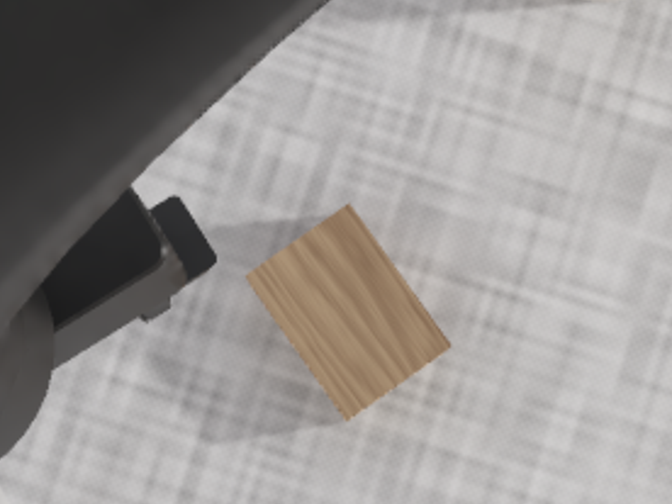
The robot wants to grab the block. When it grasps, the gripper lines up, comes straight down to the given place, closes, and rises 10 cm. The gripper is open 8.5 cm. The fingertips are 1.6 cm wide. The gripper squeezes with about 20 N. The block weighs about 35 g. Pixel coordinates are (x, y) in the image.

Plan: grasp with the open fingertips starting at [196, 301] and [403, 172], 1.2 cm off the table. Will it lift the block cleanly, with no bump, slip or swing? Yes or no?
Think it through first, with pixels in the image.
Way in: clear.
The fingers overlap it by 1.0 cm from their tips.
Width at the pads: 4.3 cm
Once gripped, the pads press on it head-on.
Weight: about 35 g
Center of mass: [347, 313], 2.8 cm horizontally from the middle of where it's gripped
The pads can hold that.
Answer: Yes
